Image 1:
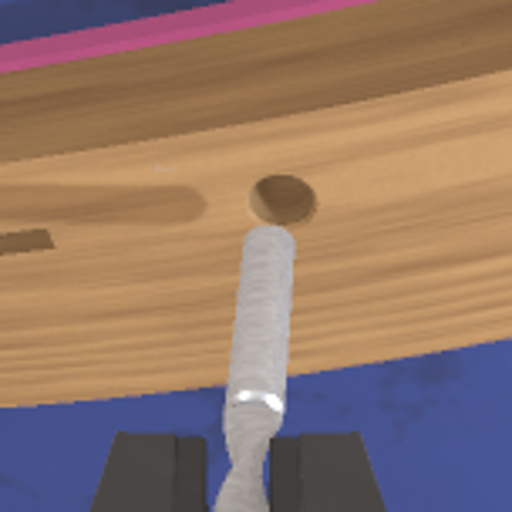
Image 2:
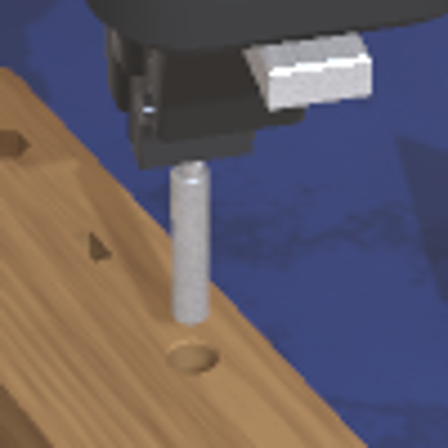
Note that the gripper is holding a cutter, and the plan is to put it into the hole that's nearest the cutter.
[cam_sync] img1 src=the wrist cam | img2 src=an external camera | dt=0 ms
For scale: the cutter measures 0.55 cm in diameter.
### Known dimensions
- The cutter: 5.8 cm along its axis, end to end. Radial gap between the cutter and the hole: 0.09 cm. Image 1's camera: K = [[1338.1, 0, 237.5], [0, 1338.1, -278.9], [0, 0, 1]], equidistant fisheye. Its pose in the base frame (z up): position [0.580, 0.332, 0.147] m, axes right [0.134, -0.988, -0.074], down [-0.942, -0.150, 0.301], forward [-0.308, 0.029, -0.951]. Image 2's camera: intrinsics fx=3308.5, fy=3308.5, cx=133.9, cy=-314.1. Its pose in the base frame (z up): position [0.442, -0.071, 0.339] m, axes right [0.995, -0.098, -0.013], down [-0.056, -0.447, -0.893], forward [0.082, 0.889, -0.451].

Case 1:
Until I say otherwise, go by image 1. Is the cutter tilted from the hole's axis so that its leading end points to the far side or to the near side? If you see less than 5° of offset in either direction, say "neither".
neither
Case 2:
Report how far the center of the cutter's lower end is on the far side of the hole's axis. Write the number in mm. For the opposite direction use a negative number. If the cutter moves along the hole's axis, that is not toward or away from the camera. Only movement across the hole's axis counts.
0.0
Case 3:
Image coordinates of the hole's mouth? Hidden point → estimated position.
(280, 203)
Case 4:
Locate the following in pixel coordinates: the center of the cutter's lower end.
(269, 241)
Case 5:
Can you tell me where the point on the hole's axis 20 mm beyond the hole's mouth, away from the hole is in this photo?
(271, 322)
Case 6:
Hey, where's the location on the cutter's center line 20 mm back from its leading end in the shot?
(258, 369)
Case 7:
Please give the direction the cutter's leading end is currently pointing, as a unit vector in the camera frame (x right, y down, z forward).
[0.07, -0.30, 0.95]
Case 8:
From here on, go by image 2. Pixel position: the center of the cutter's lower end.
(190, 315)
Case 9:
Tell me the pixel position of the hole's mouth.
(192, 356)
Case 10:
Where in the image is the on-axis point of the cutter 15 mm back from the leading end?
(190, 232)
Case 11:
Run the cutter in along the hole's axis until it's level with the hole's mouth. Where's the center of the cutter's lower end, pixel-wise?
(191, 352)
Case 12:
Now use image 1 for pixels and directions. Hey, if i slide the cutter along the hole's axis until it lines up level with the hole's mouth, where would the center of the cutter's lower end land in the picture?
(272, 202)
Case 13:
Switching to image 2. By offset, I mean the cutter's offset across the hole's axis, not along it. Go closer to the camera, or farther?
Closer.
